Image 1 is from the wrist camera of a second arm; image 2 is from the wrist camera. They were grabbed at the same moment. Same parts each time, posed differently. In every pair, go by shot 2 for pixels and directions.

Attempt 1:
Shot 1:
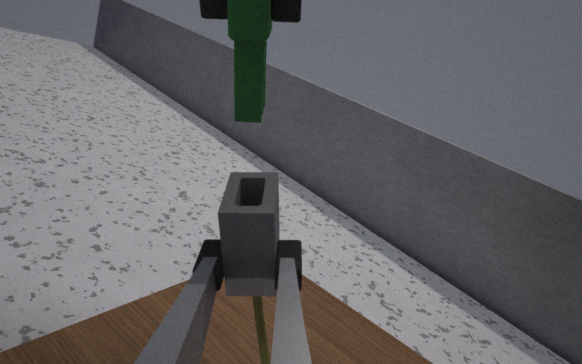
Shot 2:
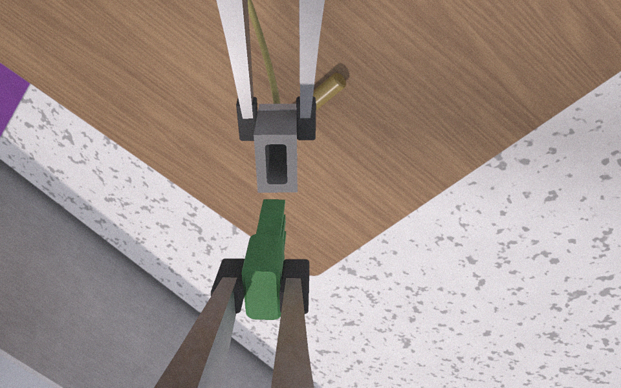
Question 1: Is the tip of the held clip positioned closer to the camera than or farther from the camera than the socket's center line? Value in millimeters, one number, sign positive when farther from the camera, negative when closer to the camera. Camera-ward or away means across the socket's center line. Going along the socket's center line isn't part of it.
9.5
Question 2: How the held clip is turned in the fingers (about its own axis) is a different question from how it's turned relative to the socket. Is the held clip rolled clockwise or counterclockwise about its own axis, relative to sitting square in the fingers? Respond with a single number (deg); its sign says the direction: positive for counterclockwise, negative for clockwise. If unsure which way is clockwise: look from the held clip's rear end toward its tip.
-0.2
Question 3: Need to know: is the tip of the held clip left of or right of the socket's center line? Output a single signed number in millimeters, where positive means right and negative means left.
0.8
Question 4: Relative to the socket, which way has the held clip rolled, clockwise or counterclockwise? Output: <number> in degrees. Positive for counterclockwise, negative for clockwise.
0.0
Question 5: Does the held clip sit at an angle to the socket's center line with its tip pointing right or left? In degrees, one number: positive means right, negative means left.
3.5
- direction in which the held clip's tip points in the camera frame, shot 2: [0.03, -0.54, 0.84]

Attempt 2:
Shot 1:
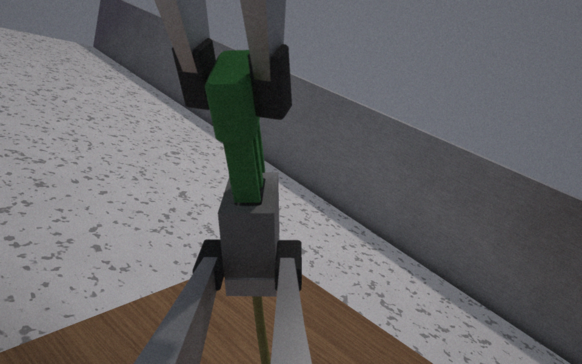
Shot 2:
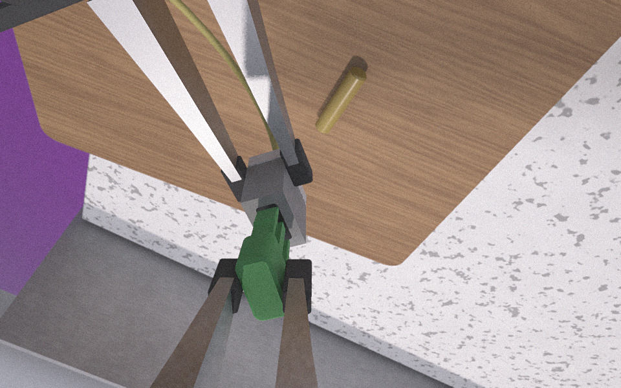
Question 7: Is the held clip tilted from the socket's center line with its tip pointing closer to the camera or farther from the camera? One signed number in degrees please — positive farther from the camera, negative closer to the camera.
12.0
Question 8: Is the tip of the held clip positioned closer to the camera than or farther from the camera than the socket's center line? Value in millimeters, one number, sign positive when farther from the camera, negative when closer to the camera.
0.1
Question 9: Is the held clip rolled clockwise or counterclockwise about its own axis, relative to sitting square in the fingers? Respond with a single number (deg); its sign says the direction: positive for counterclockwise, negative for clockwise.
15.9
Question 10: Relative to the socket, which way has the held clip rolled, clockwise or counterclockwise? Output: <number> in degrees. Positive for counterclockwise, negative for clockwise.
-2.4
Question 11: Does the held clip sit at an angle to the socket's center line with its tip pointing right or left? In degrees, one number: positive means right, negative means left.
2.6
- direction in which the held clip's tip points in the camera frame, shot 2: [0.01, -0.40, 0.92]

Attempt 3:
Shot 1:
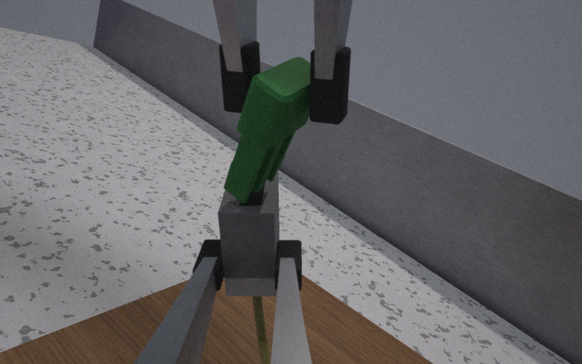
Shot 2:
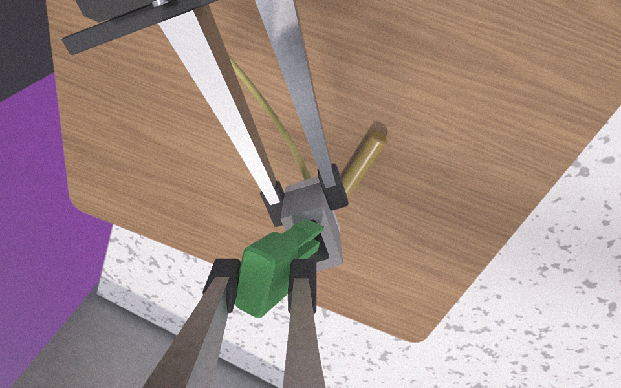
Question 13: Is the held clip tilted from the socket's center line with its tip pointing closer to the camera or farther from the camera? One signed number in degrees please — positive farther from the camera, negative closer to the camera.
9.1
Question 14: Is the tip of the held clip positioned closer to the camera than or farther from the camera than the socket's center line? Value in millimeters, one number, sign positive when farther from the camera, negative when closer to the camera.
-2.4
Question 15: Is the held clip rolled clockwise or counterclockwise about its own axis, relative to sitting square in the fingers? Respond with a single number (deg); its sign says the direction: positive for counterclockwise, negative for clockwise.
-14.0
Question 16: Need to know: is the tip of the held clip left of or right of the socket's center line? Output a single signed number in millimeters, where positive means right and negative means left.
-1.0
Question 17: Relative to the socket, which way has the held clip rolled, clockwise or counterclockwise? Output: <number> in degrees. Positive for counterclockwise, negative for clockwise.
-30.7
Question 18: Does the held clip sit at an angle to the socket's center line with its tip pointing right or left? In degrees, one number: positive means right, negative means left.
24.4
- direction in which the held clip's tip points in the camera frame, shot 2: [0.42, -0.22, 0.88]
